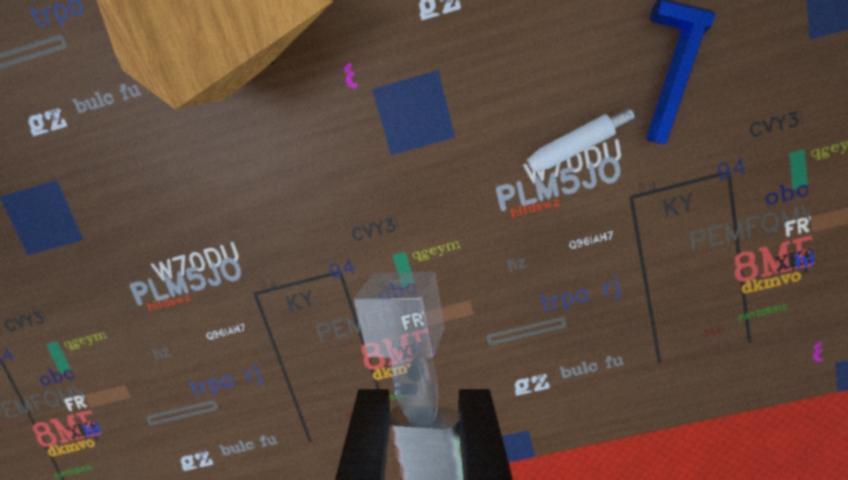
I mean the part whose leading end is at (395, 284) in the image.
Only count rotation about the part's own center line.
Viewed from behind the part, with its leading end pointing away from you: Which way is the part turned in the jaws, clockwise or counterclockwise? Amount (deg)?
counterclockwise, 14.8°
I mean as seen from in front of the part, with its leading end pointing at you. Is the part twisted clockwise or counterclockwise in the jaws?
clockwise
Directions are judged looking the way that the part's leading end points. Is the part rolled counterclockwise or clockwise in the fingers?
counterclockwise
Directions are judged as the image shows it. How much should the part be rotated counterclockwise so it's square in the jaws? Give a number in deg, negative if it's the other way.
14.8
